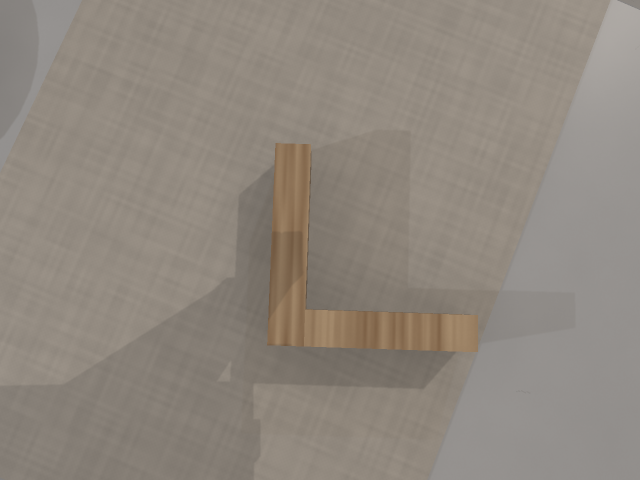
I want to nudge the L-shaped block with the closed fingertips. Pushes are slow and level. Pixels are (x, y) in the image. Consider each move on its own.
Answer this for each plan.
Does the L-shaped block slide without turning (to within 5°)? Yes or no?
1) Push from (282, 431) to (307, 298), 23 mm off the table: No
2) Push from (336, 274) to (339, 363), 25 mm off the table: Yes
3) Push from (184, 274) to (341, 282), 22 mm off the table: Yes
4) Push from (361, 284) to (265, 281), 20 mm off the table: Yes
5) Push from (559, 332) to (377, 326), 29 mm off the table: No
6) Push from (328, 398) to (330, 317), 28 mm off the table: Yes
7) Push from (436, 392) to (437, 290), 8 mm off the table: No
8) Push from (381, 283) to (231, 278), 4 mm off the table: Yes
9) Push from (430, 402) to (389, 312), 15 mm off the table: No
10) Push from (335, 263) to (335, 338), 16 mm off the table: Yes
